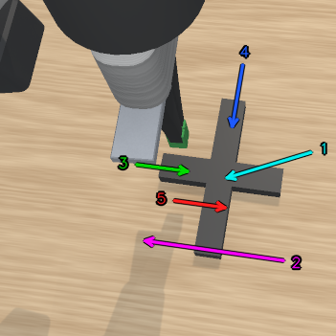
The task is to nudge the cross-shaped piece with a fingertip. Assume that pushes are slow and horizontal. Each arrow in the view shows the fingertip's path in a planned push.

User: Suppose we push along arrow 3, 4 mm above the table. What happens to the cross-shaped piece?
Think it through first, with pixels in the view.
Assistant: The push goes from (136, 164) to (187, 171).
In the view, it goes mostly right.
The center of mass is at (221, 175).
The push's line passes through the center of mass.
Pushing right, through the center of mass, slides it with almost no turn.
Answer: It slides along with almost no turn.
